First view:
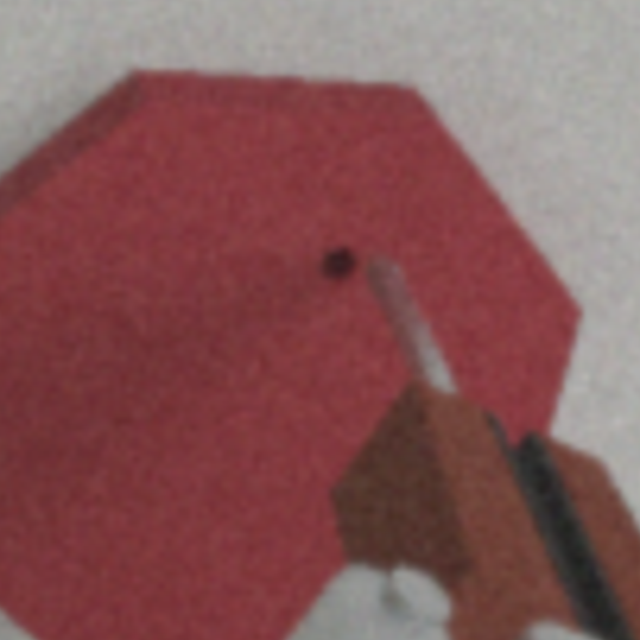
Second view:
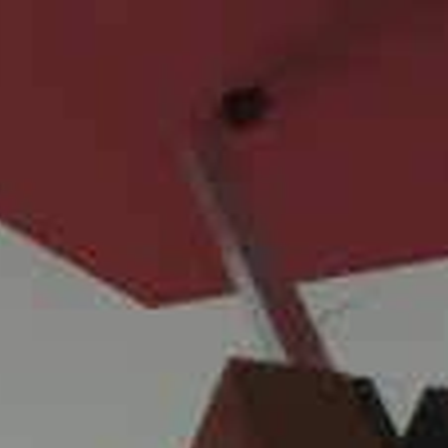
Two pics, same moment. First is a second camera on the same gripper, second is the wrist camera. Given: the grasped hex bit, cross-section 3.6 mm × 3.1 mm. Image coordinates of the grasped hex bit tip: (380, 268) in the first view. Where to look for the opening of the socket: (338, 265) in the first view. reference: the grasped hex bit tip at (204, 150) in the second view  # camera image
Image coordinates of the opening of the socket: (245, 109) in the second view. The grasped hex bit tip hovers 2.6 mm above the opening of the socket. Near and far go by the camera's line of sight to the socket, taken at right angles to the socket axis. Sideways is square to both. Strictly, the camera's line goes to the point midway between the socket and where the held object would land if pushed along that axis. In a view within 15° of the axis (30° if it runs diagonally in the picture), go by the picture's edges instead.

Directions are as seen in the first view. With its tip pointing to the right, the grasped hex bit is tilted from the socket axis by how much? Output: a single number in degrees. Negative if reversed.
1

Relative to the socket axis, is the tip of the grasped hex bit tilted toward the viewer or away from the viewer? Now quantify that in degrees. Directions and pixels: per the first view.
2 degrees away
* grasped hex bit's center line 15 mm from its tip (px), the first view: (415, 343)
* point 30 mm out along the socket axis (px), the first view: (417, 427)
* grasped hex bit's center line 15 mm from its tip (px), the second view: (258, 270)
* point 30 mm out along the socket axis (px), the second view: (349, 354)
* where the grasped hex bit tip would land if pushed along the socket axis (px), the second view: (196, 131)
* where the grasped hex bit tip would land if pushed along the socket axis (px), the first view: (373, 256)

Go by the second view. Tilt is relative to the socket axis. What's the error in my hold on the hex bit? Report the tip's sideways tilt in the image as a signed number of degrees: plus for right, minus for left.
-2°
